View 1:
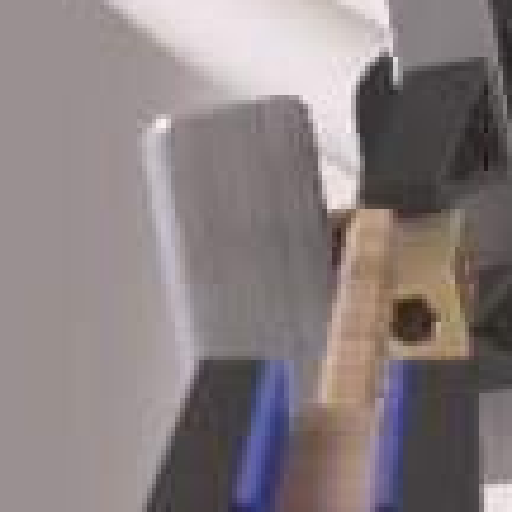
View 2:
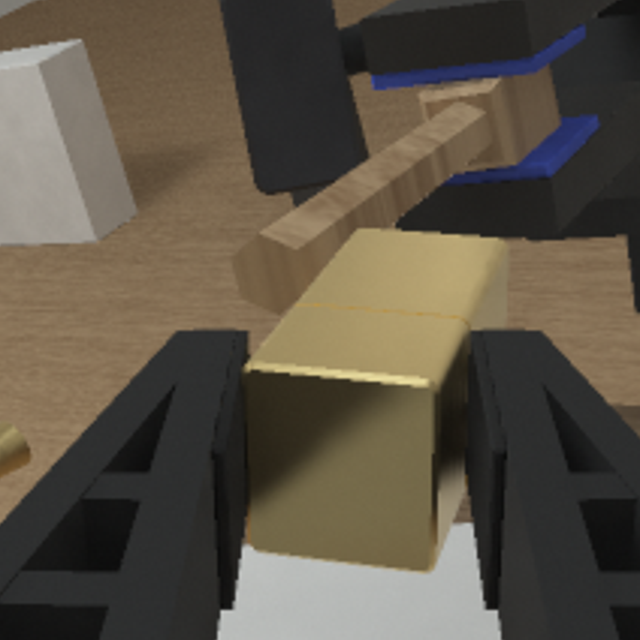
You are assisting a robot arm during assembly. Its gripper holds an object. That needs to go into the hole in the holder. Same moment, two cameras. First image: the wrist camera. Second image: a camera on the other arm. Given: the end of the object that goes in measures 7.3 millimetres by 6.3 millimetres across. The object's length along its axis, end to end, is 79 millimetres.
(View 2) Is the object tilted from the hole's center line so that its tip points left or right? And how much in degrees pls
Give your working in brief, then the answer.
Tip at (268, 274)
50 mm back along its center line: (452, 139)
If it were straight, that would be at (398, 134)
The difference has a component of 54.9 px right
At about 8.61 px/mm, that's 54.9 / 8.61 = 6.4 mm
Its back end leans asin(6.4 / 50) = 7° that way, so its tip points left
=> 7° left
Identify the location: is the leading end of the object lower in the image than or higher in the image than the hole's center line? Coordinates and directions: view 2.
Higher
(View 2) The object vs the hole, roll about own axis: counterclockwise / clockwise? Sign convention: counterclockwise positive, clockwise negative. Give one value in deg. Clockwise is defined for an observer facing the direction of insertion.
-14
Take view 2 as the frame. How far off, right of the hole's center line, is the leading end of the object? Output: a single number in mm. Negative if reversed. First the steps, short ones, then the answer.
Tip at (268, 274), hole at (429, 312)
Gap along the axis ≈ 0.6 mm
Pushed straight in, it lands at (266, 277)
Its miss has a component of 163.7 px left
Scale that way ≈ 11.92 px/mm
Offset = 163.7 / 11.92 = 13.7 mm
=> -13.7
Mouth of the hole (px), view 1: (410, 322)
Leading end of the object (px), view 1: (375, 230)
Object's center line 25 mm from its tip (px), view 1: (362, 316)
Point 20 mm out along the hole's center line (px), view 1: (398, 377)
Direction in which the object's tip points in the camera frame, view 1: [0.00, -0.44, 0.90]
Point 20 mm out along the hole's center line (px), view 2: (471, 238)
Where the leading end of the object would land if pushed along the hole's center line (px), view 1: (376, 228)
